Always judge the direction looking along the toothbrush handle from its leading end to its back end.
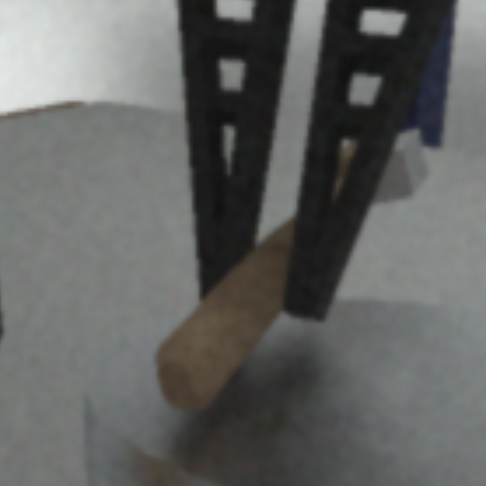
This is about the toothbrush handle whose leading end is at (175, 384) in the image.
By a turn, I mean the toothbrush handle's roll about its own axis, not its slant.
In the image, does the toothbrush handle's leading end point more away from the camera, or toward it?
Toward
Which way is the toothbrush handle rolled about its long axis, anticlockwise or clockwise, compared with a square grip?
Anticlockwise
